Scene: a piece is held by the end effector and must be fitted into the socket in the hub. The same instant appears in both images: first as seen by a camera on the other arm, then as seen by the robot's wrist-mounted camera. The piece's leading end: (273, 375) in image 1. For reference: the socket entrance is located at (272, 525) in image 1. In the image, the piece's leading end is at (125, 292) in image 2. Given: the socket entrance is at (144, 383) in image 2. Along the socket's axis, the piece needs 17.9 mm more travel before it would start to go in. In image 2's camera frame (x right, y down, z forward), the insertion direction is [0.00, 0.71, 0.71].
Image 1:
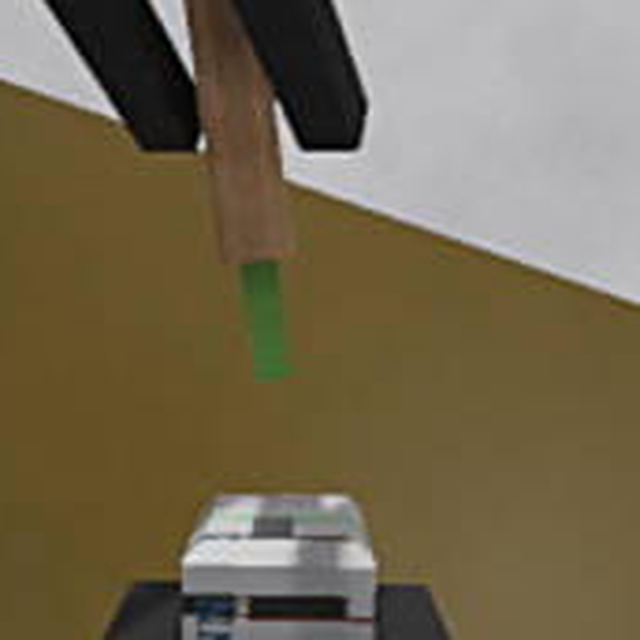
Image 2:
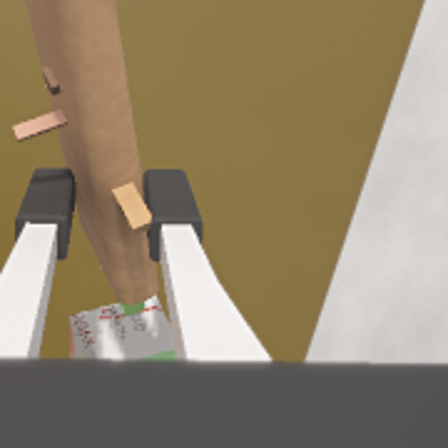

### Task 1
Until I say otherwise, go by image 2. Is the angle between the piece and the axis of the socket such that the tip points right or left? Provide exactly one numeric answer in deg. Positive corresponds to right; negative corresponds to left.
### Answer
7
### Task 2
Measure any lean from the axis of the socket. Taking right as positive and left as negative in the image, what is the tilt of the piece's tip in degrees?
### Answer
7°
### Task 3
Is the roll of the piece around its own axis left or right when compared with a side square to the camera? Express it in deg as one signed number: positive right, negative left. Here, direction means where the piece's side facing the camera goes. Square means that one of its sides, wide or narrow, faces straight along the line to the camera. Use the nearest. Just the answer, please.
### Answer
12
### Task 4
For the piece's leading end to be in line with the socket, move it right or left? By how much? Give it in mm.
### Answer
Right, 5 mm
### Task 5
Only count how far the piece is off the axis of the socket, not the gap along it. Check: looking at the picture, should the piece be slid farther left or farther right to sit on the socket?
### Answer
Farther right
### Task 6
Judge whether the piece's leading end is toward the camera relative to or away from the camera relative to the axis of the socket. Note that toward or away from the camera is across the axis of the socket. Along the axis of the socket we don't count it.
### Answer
Away
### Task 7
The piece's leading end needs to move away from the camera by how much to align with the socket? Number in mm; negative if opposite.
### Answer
-12
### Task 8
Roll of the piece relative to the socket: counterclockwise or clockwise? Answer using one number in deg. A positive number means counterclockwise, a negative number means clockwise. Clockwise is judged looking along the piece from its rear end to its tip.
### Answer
3
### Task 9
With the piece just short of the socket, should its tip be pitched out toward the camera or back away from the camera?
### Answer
Out toward the camera
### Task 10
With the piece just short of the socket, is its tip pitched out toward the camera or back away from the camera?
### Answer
Back away from the camera
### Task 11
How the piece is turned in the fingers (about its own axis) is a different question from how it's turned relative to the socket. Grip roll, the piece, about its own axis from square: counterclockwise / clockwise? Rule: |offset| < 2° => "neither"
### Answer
Counterclockwise
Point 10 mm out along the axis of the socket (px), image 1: (273, 446)
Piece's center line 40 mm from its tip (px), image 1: (228, 50)
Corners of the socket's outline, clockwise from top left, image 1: (253, 516), (294, 516), (294, 536), (249, 535)
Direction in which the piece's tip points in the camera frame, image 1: [0.14, 0.95, 0.30]
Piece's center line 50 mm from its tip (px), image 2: (93, 132)
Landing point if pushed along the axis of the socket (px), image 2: (124, 341)
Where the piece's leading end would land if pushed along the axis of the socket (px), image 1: (271, 508)
